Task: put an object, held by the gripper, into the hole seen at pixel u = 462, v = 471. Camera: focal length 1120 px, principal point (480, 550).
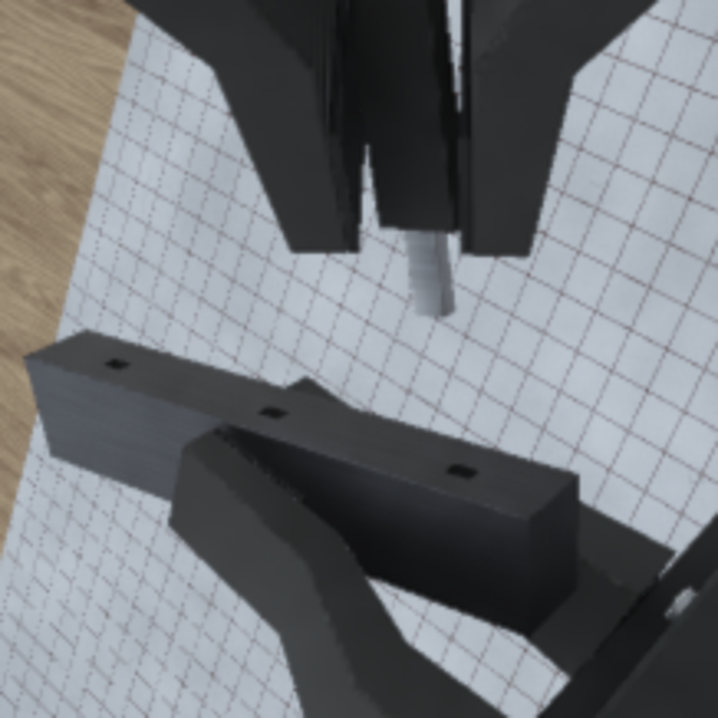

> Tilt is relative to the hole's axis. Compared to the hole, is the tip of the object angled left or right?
Right.
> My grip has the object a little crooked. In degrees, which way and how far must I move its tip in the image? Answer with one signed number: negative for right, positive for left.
4°
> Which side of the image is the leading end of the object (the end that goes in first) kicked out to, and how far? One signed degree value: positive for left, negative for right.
-4°
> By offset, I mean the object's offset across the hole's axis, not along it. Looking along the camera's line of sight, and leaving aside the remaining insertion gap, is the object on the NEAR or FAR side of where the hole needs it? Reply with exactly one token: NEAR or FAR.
NEAR
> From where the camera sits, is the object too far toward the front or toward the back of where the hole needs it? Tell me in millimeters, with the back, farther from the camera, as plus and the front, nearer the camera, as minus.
-18 mm
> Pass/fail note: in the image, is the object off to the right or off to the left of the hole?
Off to the left
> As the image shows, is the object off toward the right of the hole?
No
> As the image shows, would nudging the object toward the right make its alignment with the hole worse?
No
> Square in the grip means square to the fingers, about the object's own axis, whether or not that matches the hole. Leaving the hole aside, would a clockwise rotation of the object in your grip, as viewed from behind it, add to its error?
Yes
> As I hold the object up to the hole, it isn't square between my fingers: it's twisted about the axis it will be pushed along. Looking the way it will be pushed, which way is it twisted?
Clockwise
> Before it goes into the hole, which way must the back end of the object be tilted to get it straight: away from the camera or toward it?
The back end must be tilted 3° toward the camera.
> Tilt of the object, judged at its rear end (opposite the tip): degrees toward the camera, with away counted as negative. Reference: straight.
-3°
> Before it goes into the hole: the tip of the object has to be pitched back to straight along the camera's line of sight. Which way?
Away from the lens
